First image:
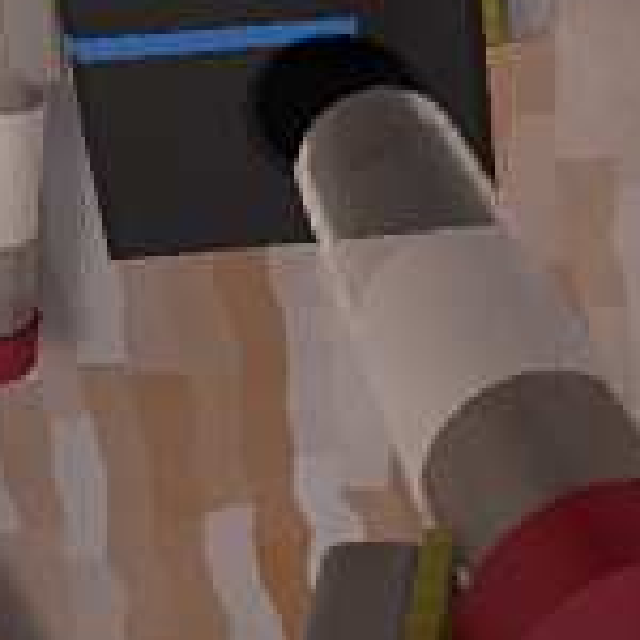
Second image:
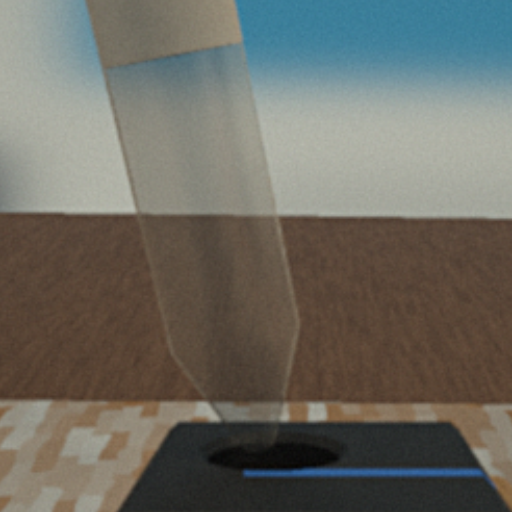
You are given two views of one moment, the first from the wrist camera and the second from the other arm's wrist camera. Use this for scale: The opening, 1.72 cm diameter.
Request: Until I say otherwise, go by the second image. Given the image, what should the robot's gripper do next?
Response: Swing the grasped test tube's back end 11 degrees to the right and 10 degrees further from the camera, pivoting on its tip. Move the grasped test tube 2 mm to the right and 1 mm nearer to the camera. Then slide it straight in.
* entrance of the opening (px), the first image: (336, 111)
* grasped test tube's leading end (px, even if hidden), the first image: (355, 116)
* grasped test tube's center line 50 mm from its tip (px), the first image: (457, 319)
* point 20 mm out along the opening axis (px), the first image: (334, 217)
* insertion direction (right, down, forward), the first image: [-0.11, -0.49, 0.87]
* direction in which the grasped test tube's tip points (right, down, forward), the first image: [-0.28, -0.30, 0.91]
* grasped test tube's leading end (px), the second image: (259, 444)
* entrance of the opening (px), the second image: (273, 450)
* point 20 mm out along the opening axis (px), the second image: (273, 297)
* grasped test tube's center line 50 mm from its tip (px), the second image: (173, 59)
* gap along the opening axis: 1 mm
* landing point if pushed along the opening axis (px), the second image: (259, 449)
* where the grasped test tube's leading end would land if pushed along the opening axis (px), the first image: (355, 113)
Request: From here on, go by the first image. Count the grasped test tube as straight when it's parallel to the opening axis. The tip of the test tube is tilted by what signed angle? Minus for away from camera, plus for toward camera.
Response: -11°
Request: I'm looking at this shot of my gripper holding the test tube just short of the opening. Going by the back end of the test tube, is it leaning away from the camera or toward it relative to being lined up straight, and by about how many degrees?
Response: Toward the camera, 11°
